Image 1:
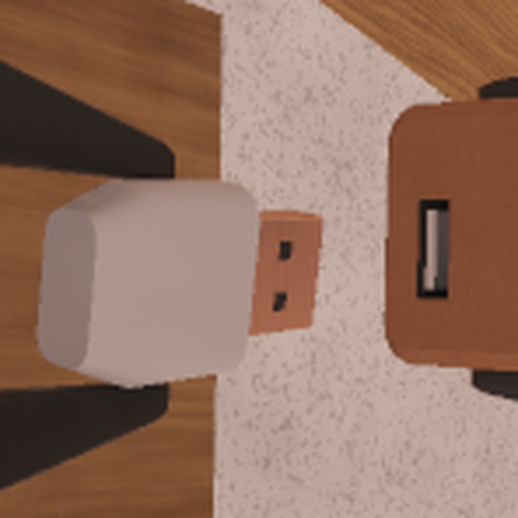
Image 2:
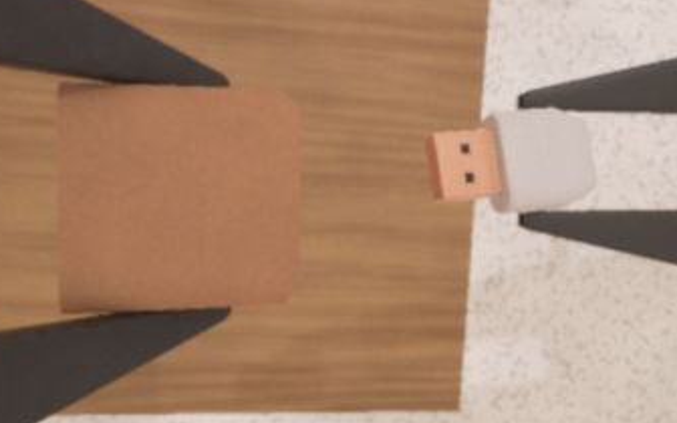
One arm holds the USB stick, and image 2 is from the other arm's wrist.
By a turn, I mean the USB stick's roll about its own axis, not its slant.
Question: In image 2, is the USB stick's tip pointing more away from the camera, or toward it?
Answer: Toward

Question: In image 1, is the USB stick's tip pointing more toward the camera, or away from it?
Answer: Away

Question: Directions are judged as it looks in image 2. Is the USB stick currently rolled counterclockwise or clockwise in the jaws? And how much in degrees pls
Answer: Counterclockwise, 11°

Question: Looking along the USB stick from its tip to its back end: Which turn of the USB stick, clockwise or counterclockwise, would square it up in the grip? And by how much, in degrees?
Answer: Clockwise, 11°

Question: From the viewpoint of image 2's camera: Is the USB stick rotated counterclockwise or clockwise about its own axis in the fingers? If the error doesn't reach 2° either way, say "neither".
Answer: Counterclockwise

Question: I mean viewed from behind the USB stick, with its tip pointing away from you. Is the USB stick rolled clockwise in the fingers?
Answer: Yes
